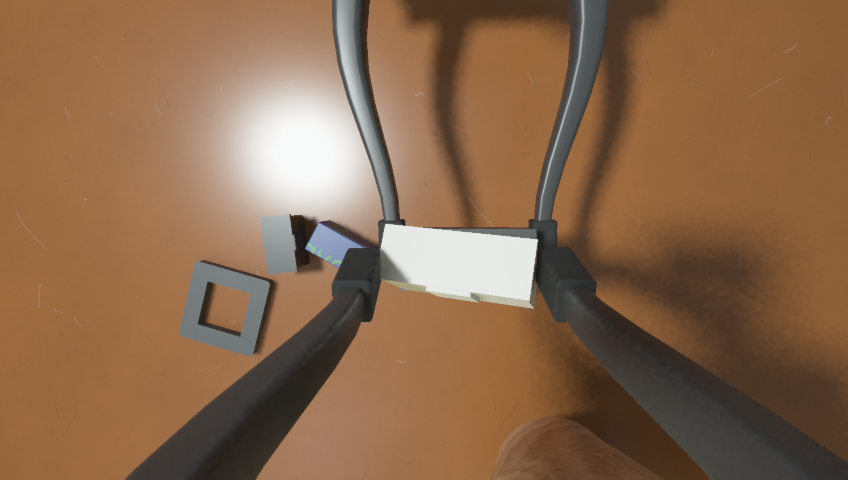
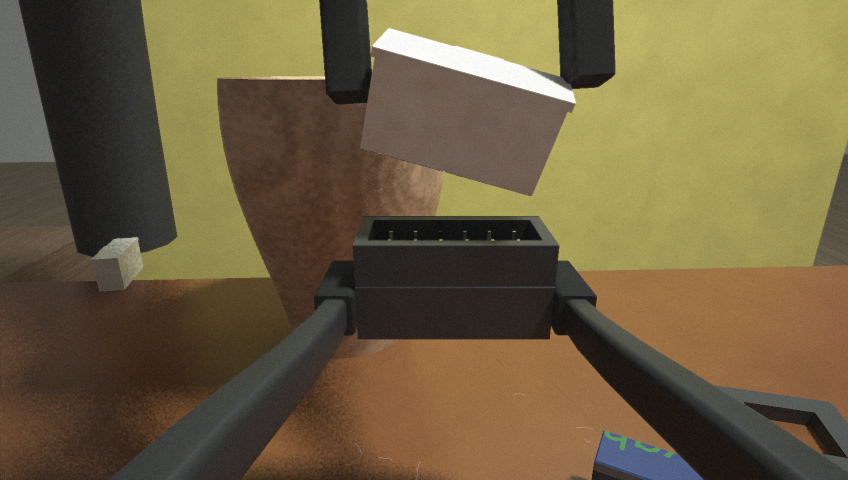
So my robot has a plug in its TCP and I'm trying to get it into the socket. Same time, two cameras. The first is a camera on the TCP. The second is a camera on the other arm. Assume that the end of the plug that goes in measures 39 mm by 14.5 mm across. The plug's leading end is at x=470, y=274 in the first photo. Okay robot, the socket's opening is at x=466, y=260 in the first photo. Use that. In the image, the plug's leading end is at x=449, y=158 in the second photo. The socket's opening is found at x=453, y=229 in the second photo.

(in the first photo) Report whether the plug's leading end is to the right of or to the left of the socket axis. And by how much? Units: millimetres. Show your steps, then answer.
Leading end at x=470, y=274, socket at x=466, y=260
Gap along the axis ≈ 16.4 mm
Pushed straight in, it lands at x=469, y=268
Its miss has a component of 3.3 px to the right
Scale that way ≈ 3.05 px/mm
Offset = 3.3 / 3.05 = 1.1 mm
=> 1.1 mm right

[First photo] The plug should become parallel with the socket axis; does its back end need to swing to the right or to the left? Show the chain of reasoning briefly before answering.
Leading end at x=470, y=274
20 mm back along its center line: x=454, y=261
If it were straight, that would be at x=471, y=284
The difference has a component of 17.2 px to the left
At about 3.91 px/mm, that's 17.2 / 3.91 = 4.4 mm
Its back end leans asin(4.4 / 20) = 13° that way, so its leading end points to the right
=> right

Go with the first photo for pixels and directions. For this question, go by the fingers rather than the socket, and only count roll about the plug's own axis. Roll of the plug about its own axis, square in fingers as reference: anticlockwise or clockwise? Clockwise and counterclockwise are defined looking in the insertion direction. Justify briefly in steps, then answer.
Across its leading end, its midline runs from x=466, y=298 to x=474, y=250
Square in the fingers, that would run from x=471, y=299 to x=470, y=250
So it's rolled about 10° clockwise
=> clockwise

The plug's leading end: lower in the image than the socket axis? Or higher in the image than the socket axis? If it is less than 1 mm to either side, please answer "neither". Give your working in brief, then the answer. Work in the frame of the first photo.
Leading end at x=470, y=274, socket at x=466, y=260
Gap along the axis ≈ 16.4 mm
Pushed straight in, it lands at x=469, y=268
Its miss has a component of 8.5 px toward the bottom of the picture
Scale that way ≈ 3.03 px/mm
Offset = 8.5 / 3.03 = 2.8 mm
=> lower

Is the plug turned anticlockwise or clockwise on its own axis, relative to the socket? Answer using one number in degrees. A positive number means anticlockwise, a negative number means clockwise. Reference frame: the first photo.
-7

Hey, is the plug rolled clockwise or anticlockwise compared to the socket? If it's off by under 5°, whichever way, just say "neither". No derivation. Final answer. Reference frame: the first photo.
clockwise

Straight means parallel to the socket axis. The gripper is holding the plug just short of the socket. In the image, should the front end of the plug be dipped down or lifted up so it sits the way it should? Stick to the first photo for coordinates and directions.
up

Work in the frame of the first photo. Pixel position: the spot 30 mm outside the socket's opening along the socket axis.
x=467, y=270

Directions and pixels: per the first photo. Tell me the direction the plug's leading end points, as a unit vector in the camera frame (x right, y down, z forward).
[0.29, 0.24, 0.93]

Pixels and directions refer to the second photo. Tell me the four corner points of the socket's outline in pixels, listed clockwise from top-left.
x=373, y=219, x=529, y=219, x=543, y=240, x=367, y=240

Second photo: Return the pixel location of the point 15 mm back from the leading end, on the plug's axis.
x=467, y=97

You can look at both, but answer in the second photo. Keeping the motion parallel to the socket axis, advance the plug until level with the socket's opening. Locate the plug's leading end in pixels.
x=448, y=225

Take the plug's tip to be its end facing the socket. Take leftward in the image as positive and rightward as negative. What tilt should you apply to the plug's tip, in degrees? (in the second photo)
-14°

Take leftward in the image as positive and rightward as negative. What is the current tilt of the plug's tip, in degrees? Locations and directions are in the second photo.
14°
